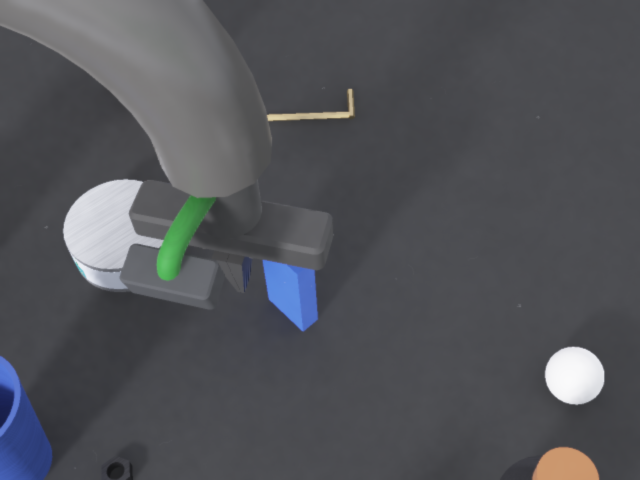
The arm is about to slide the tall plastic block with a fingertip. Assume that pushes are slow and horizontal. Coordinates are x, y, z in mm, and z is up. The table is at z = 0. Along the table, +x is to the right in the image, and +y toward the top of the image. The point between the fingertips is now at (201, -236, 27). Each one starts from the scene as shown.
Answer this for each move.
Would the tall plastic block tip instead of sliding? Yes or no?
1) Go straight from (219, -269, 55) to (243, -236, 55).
Yes
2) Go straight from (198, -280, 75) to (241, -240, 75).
Yes
